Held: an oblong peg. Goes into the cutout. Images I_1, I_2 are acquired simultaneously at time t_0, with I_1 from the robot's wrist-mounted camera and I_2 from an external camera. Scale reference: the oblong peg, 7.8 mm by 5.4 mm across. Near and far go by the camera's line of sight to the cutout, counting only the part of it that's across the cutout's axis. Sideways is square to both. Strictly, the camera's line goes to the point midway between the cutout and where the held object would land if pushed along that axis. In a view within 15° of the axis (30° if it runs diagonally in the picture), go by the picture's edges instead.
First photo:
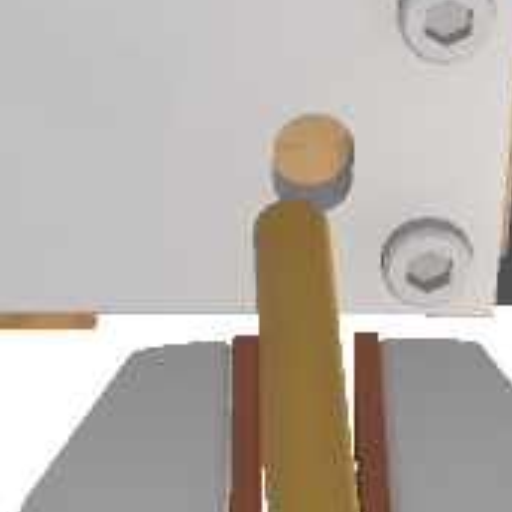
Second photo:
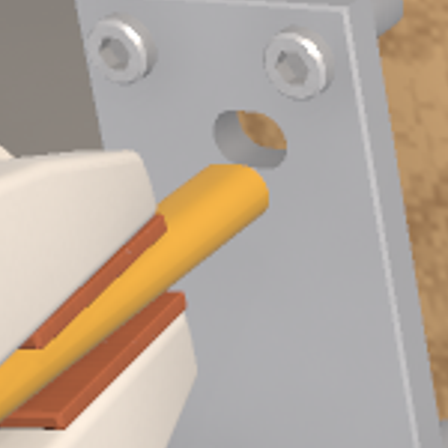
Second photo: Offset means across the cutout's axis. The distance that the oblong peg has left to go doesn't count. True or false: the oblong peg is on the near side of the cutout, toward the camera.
True

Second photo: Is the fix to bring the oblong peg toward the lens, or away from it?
Away from the lens, 1.2 mm.

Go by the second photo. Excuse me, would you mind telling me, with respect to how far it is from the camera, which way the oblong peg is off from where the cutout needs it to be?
Too near the camera

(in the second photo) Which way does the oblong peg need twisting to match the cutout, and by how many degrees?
Clockwise, 4°

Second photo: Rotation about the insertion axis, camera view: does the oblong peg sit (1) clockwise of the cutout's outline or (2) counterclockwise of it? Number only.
2

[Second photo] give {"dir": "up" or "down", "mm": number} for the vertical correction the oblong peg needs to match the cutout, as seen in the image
{"dir": "up", "mm": 2.9}

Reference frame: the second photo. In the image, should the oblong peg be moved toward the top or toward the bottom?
Top

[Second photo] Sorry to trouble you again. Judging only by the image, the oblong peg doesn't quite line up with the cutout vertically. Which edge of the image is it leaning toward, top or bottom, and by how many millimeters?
Bottom, 2.9 mm
